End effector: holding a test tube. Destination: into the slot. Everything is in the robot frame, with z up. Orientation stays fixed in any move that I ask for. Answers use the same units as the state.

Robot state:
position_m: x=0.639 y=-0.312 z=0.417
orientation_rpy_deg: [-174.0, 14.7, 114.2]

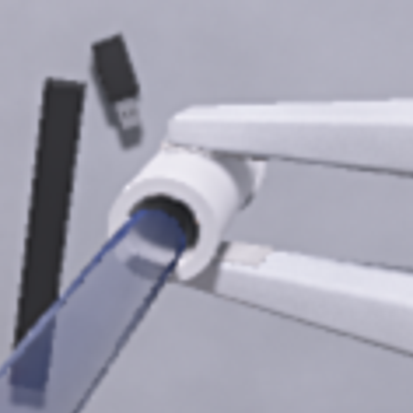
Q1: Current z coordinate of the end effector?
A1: 0.417 m
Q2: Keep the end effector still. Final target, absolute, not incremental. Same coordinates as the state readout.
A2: x=0.639 y=-0.312 z=0.417
